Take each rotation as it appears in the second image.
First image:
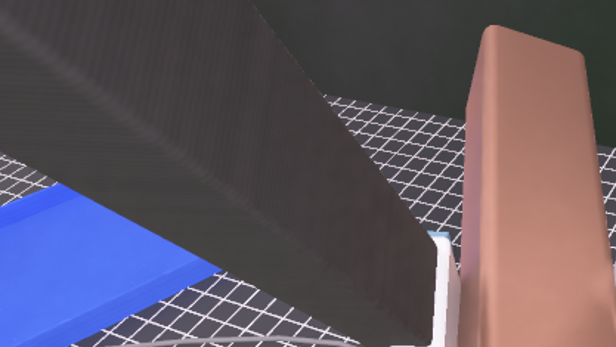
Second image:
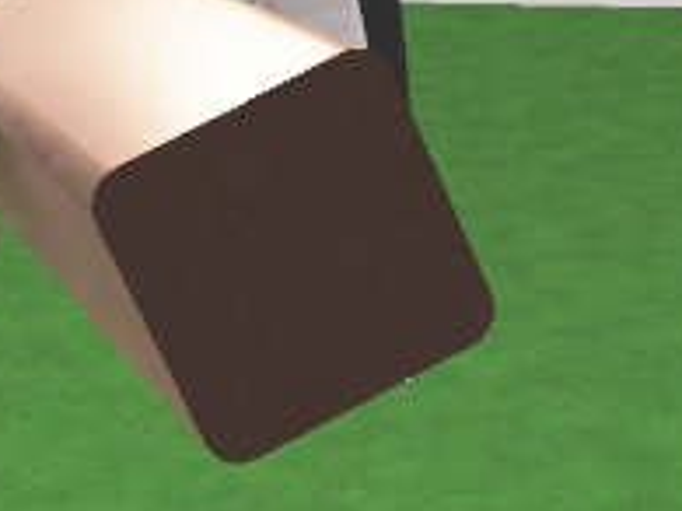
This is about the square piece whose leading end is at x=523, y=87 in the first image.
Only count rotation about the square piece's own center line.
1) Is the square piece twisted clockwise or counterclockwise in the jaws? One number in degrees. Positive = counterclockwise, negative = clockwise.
+16
